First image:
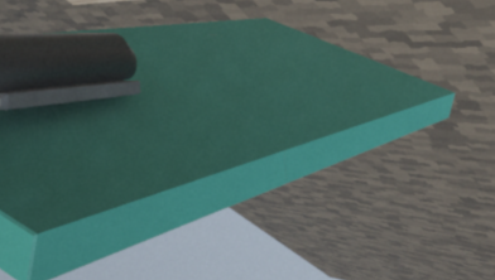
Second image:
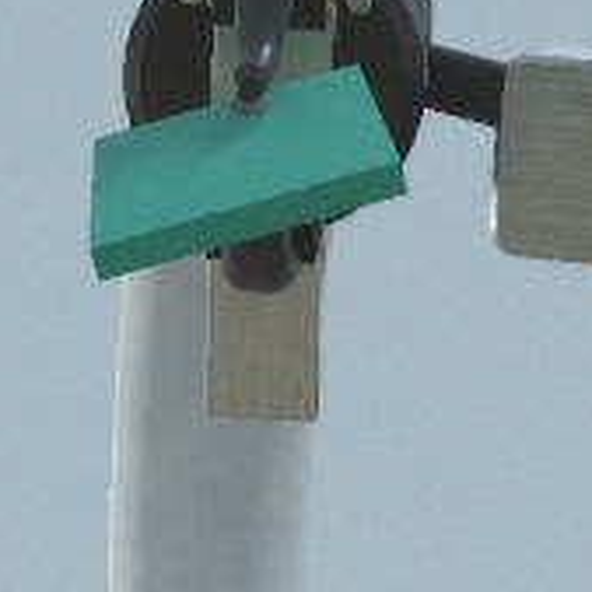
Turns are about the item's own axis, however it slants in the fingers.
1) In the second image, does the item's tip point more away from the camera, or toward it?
Toward

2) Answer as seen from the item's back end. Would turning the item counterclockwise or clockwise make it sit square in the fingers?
Counterclockwise
